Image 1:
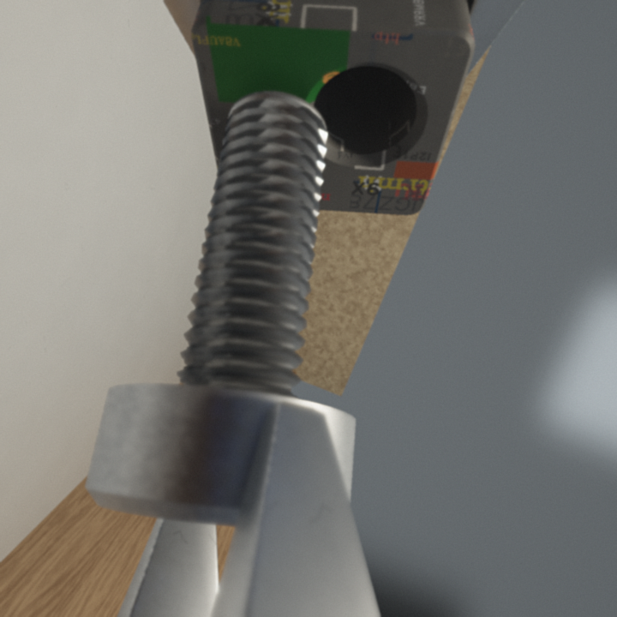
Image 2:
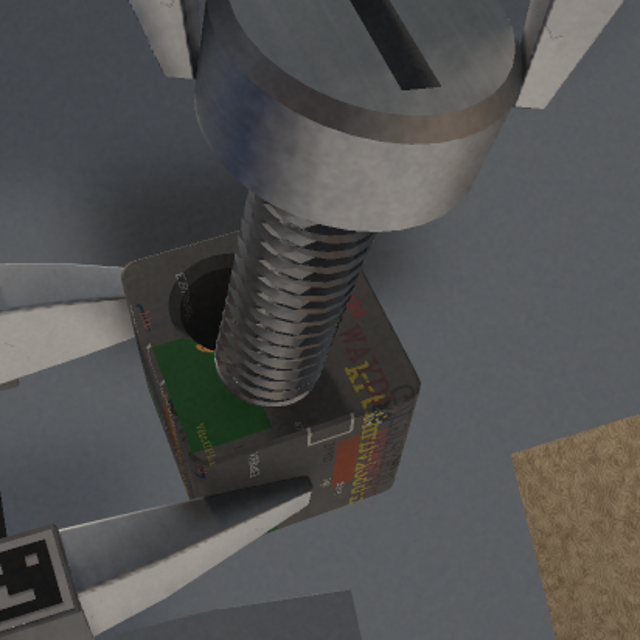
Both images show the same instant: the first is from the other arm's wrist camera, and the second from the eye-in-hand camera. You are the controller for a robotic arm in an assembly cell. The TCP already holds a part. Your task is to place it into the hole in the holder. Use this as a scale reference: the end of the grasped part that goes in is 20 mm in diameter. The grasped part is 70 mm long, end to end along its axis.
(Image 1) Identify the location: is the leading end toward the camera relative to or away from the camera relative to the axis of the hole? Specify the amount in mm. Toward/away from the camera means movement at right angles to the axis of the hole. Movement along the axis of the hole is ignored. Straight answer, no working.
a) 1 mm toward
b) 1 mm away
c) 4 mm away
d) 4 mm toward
b
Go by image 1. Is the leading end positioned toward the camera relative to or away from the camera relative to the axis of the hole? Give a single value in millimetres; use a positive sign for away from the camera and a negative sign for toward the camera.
1
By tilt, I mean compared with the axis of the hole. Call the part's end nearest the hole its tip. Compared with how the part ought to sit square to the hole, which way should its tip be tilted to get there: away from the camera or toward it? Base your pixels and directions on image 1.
Away from the camera
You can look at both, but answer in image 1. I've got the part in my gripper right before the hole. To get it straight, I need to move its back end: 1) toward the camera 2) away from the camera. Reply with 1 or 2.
1
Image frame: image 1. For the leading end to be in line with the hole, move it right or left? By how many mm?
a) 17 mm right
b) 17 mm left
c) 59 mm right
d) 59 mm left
a
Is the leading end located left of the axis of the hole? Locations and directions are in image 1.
yes
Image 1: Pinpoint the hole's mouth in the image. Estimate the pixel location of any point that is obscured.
(364, 120)
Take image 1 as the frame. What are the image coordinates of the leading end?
(277, 126)
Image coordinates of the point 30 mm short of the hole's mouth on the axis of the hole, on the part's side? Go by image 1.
(362, 241)
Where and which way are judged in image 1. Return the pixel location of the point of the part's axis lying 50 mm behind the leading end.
(240, 376)
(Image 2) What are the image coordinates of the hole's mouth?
(231, 303)
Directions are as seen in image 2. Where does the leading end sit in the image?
(266, 365)
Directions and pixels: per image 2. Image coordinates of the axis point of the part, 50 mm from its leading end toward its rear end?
(331, 150)
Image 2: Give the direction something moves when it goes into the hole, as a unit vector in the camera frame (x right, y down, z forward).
[-0.02, 0.42, 0.91]
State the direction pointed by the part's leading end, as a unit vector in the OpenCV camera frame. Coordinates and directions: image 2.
[-0.20, 0.45, 0.87]
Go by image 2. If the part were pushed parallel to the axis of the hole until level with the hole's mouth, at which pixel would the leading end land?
(266, 371)
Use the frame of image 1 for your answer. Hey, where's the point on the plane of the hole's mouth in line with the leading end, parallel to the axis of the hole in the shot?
(278, 119)
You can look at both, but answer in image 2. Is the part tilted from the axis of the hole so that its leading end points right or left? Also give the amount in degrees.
left, 11°
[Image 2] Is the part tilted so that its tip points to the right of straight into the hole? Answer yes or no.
no
